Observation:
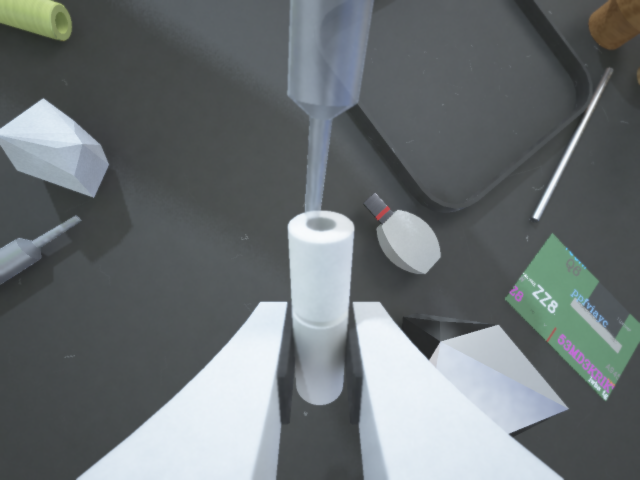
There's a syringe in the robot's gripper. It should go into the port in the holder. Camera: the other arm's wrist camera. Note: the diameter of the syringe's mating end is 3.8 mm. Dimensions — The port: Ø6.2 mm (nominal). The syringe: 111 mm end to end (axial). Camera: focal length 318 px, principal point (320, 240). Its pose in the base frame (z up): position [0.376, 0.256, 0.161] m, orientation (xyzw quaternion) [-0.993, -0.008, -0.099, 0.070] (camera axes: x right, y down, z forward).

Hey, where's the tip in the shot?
(312, 214)

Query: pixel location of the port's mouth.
(321, 224)

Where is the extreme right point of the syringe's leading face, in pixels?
(319, 215)

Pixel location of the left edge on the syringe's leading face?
(304, 214)

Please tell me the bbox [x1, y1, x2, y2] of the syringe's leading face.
[304, 211, 319, 218]

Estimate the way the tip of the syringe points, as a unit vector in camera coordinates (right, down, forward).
[-0.09, 0.81, 0.58]

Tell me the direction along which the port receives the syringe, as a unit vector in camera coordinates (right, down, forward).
[-0.01, 0.86, 0.51]

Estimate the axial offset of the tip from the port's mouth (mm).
1.1

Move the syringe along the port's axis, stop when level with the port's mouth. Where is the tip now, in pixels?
(312, 220)

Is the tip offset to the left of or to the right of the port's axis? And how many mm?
1.7 mm left

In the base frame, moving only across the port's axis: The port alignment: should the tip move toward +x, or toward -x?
+x

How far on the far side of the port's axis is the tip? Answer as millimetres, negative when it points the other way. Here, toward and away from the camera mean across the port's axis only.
1.8

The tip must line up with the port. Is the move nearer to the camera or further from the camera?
nearer

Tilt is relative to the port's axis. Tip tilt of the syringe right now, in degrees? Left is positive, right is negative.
+5°

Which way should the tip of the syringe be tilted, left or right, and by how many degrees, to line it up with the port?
Right, 5 degrees

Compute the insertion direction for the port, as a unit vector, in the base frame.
[0.12, -0.78, -0.62]

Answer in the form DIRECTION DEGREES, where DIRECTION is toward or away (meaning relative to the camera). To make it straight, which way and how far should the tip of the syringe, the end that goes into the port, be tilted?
toward 5

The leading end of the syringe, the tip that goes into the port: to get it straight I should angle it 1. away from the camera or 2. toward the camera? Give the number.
2

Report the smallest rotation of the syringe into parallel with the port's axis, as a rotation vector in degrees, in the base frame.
[-5, -3, 3]

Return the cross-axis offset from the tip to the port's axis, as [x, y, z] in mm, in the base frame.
[1.4, -1.1, 1.7]
